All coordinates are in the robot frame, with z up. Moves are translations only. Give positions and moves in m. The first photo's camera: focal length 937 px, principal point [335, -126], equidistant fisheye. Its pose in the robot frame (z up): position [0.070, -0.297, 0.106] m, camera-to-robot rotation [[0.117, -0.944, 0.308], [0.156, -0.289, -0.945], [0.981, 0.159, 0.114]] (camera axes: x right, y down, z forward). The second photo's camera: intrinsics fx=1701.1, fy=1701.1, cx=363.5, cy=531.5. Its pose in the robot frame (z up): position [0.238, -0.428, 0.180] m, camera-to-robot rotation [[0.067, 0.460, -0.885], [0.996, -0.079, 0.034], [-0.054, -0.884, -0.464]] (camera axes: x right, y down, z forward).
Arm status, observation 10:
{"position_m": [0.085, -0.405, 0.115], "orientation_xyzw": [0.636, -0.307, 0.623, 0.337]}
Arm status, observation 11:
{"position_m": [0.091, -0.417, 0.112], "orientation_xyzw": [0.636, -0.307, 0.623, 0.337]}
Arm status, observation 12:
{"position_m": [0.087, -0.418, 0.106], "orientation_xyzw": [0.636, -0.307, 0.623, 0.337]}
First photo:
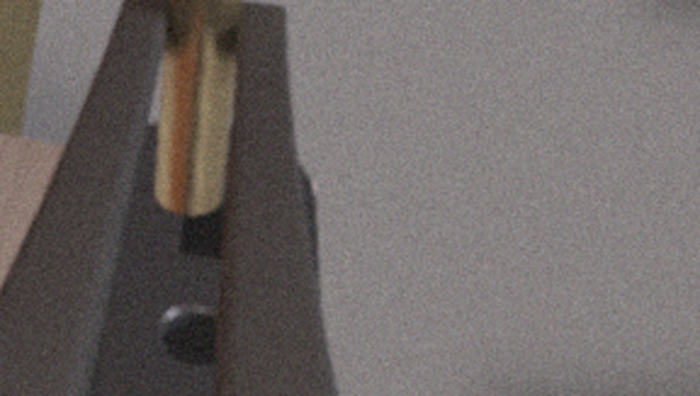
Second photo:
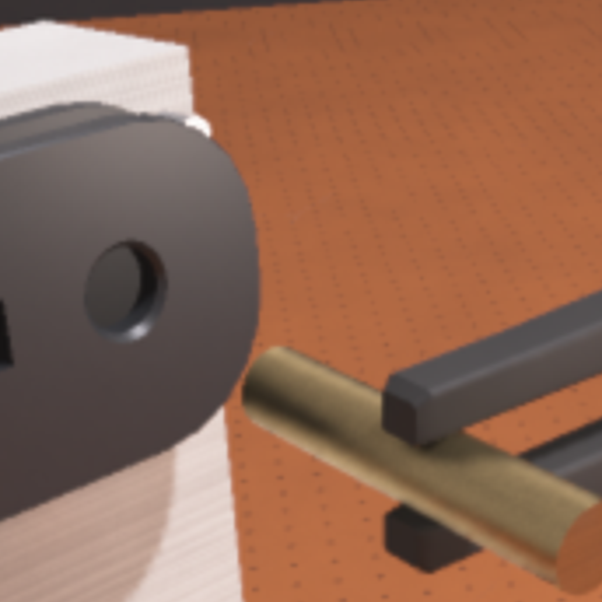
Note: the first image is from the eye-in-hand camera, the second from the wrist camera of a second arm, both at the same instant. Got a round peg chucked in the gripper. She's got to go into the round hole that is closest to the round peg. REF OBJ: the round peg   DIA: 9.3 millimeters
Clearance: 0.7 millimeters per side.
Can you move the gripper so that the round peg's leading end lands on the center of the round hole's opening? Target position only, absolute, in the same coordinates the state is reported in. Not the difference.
[0.064, -0.435, 0.110]
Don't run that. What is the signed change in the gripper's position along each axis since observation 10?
[0.002, -0.013, -0.009]
